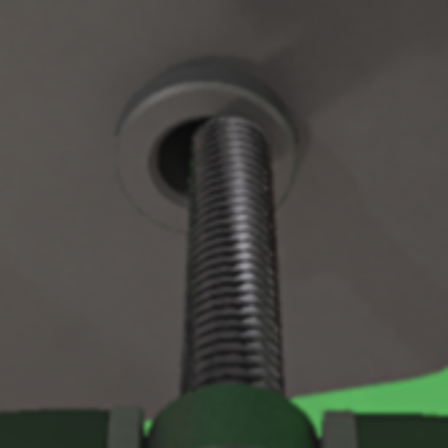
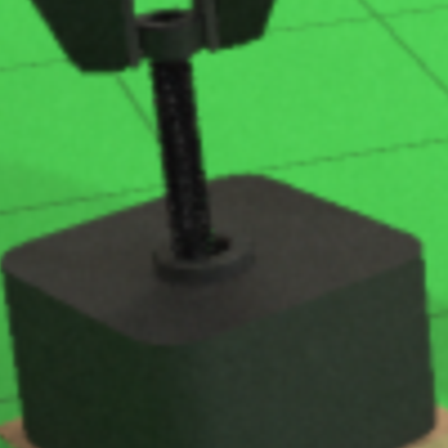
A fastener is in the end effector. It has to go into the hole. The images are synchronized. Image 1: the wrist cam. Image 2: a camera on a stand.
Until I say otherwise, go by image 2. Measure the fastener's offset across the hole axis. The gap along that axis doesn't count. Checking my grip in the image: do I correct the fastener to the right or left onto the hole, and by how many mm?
Right, 1.3 mm
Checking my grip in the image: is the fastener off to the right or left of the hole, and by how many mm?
Left, 1.3 mm
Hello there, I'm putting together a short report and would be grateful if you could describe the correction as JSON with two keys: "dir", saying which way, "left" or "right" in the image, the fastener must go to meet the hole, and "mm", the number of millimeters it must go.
{"dir": "right", "mm": 1.3}
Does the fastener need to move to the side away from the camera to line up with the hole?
Yes
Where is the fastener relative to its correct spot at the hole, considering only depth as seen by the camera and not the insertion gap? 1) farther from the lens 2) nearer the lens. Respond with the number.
2
